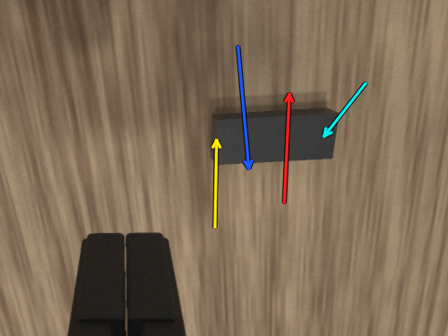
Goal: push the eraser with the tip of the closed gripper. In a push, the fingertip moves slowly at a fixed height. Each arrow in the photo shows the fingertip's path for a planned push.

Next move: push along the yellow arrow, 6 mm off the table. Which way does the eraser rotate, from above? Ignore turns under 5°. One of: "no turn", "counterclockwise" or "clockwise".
clockwise

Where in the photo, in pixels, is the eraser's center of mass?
(271, 136)

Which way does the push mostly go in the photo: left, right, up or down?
up

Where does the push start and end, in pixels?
From (214, 227) to (216, 140)
